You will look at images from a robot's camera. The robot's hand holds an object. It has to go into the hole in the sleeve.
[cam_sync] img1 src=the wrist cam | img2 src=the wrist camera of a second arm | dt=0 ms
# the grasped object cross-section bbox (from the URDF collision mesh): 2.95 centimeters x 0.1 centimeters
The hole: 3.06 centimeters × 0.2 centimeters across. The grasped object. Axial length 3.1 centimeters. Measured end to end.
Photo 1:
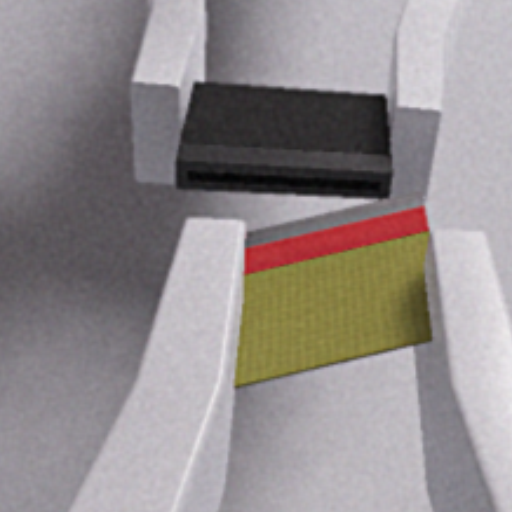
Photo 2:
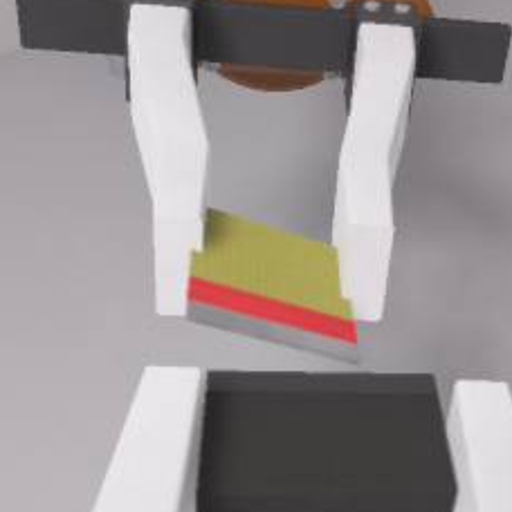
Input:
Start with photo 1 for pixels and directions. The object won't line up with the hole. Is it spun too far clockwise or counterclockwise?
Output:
It's spun 19.2° too far counterclockwise.
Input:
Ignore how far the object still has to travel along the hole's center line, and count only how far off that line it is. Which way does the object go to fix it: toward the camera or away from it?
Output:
Away from the camera, 1.0 mm.
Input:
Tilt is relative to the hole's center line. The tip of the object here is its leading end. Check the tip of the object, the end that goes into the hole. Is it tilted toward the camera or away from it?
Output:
Away from it
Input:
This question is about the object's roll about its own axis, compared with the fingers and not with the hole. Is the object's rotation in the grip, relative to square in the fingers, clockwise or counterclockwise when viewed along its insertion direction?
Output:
Counterclockwise
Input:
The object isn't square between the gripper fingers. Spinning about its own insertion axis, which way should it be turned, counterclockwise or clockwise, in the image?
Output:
clockwise
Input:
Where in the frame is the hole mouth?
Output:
(285, 182)
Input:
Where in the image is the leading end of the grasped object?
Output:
(329, 214)
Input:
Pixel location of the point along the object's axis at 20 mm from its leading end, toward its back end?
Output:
(333, 302)
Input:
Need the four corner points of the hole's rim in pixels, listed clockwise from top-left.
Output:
(187, 172), (380, 182), (379, 192), (187, 182)
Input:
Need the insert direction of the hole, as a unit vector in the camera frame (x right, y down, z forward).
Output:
[-0.10, -0.58, 0.81]
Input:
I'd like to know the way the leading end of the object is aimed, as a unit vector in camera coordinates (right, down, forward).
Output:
[-0.13, -0.53, 0.84]
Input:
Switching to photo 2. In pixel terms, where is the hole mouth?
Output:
(321, 384)
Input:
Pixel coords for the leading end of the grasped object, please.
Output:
(275, 341)
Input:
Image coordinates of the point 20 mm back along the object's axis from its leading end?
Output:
(272, 264)
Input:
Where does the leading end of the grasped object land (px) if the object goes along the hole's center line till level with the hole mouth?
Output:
(275, 378)
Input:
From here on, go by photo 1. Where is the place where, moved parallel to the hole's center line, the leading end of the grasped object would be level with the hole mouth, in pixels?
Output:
(329, 179)
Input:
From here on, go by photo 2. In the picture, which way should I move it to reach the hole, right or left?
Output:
right
